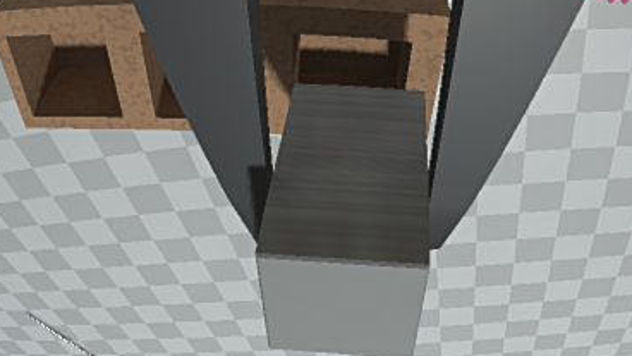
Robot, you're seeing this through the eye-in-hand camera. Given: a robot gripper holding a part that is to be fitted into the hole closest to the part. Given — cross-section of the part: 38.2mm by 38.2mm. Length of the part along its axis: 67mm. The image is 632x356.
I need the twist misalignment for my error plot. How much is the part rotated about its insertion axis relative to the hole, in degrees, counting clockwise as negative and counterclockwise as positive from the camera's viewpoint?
3°

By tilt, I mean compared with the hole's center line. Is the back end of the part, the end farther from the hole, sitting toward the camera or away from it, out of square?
Toward the camera

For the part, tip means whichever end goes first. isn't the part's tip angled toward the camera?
no

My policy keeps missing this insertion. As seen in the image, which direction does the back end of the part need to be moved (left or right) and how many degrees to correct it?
Right, 3 degrees

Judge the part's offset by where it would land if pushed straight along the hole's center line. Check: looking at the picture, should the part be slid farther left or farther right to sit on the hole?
Farther left

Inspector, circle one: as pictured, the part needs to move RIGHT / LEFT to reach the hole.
Left
